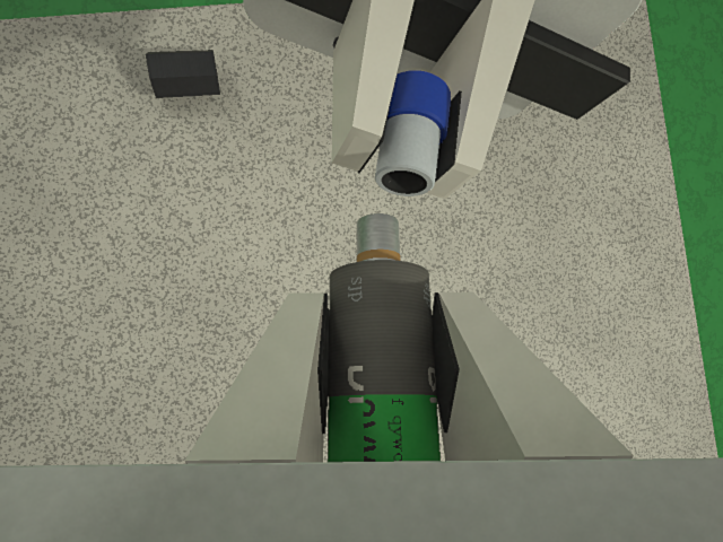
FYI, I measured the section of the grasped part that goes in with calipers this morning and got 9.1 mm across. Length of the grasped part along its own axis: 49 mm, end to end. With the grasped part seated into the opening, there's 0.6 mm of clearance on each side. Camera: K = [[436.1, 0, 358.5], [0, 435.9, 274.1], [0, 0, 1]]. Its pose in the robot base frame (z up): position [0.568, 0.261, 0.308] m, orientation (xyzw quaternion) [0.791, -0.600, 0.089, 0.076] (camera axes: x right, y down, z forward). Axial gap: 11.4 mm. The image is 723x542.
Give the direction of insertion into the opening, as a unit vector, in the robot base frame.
[0.96, 0.05, -0.26]
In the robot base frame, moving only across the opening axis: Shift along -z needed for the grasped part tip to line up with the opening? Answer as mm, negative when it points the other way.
0.6
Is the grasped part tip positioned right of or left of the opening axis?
left
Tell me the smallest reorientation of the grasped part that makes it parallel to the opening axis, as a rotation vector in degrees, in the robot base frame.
[-2, -4, -8]
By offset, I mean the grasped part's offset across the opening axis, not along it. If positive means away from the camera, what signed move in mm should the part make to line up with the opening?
+2.0 mm
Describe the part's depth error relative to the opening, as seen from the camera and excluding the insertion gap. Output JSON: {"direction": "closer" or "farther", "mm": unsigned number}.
{"direction": "closer", "mm": 2.0}
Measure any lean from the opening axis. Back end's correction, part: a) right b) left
b
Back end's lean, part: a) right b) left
a
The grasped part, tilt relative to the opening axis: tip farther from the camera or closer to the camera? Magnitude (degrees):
1° farther
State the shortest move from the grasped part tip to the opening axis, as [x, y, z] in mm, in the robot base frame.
[0.1, -4.9, -0.6]
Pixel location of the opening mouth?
(404, 182)
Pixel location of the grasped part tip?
(377, 222)
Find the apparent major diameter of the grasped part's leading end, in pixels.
40
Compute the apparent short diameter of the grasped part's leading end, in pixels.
17
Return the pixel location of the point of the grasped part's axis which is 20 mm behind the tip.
(379, 314)
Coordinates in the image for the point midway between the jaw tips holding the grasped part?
(379, 323)
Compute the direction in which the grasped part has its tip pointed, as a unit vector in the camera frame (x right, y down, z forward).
[-0.01, -0.95, 0.31]
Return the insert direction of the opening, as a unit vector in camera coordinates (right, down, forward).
[0.15, -0.94, 0.29]
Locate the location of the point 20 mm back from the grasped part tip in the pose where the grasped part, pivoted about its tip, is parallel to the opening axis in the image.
(363, 313)
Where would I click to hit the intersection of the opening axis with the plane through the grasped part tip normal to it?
(397, 229)
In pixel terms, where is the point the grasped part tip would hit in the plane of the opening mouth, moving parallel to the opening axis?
(384, 175)
